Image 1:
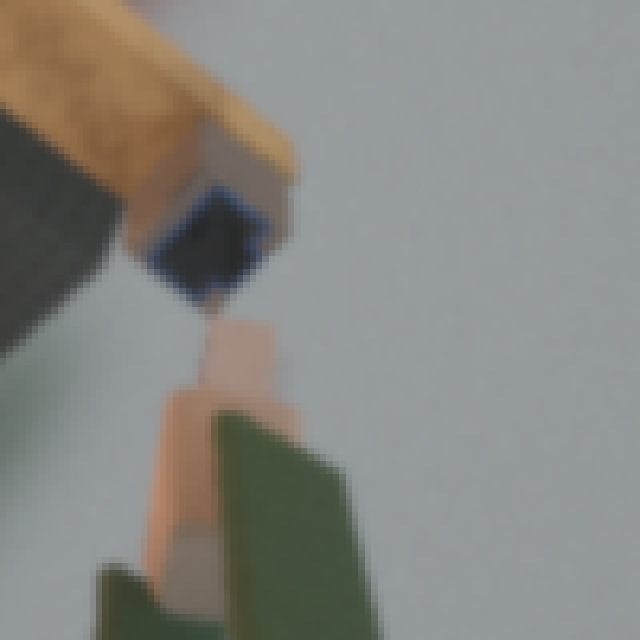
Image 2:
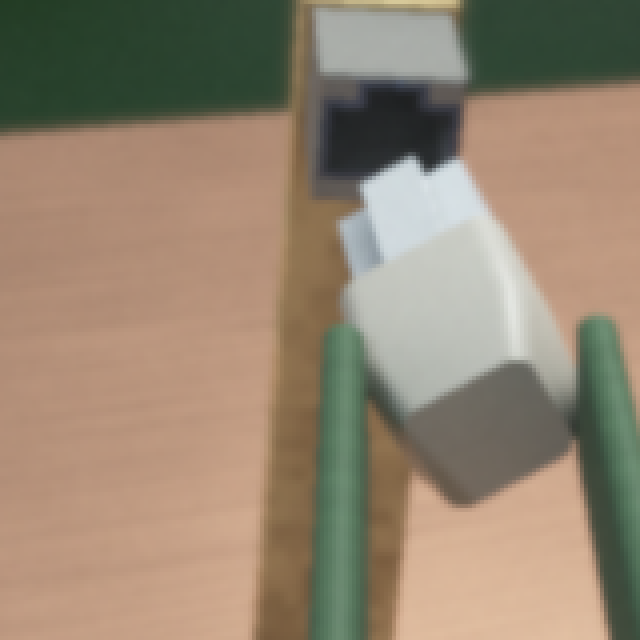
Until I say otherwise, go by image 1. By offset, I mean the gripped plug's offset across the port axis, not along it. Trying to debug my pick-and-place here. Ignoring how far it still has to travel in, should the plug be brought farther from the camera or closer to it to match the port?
Closer

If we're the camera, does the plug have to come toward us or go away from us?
toward us

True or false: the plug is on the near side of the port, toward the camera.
False

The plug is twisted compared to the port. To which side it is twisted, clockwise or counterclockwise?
Counterclockwise

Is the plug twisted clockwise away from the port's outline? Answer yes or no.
No

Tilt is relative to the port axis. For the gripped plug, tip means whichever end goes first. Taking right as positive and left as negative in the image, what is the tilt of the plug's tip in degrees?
2.5°

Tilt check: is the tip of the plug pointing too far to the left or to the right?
right

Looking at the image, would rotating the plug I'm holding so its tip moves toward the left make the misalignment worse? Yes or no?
No

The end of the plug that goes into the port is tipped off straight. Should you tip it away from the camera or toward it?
away

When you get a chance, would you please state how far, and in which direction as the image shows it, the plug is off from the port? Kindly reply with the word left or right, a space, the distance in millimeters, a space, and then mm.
right 3.0 mm

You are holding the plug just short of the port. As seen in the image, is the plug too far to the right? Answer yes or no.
Yes

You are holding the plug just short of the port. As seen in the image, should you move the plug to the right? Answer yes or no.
No
